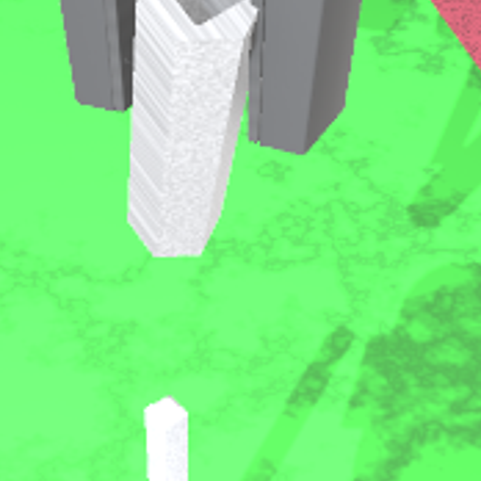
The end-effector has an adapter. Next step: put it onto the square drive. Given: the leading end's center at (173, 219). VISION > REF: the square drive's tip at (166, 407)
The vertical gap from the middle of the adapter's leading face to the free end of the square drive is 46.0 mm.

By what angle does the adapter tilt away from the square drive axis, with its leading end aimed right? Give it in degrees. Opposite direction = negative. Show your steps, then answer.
Leading end at (173, 219)
30 mm back along its center line: (191, 82)
If it were straight, that would be at (171, 14)
The difference has a component of 18.4 px right
At about 8.35 px/mm, that's 18.4 / 8.35 = 2.2 mm
Its rear end leans asin(2.2 / 30) = 4° that way, so its leading end points left
Answer: -4

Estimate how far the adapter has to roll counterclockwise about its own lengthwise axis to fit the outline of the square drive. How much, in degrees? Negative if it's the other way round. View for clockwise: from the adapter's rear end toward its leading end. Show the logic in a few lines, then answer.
Across its leading end, its midline runs from (140, 240) to (206, 199)
Matched to the square drive, that would run from (141, 240) to (206, 198)
So it's rolled about 1° clockwise
Answer: 1

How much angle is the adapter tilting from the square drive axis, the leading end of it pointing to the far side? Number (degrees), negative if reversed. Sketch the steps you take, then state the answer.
If it were straight, the adapter would be seen about 51° from end-on
It's seen about 30° from end-on
Its rear end leans 51 - 30 = 21° to the near side, so its leading end points to the far side
Answer: 21

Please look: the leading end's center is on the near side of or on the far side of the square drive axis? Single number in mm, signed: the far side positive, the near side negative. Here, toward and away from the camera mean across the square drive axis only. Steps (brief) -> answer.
Leading end at (173, 219), square drive at (166, 407)
Gap along the axis ≈ 46.0 mm
Pushed straight on, it lands at (176, 419)
Its miss has a component of 12.2 px to the near side
Scale that way ≈ 4.01 px/mm
Offset = 12.2 / 4.01 = 3.0 mm
Answer: -3.0
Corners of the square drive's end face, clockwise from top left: (147, 405), (169, 392), (185, 409), (163, 421)
